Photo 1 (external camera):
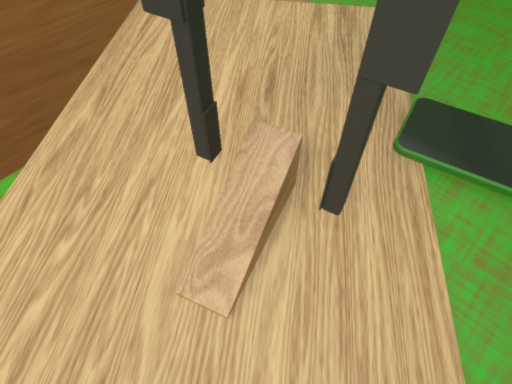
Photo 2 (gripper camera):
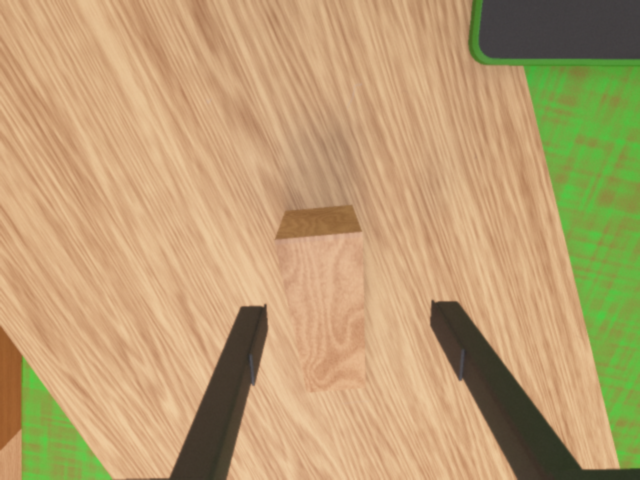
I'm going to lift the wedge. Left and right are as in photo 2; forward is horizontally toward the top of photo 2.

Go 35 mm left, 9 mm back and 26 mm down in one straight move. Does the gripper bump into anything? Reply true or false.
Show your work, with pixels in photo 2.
Path of the gripper's tip: (348, 314) to (273, 306)
Height above the table: 44 mm to 18 mm
After 34 mm, a finger hits the wedge at (362, 320).
Answer: true
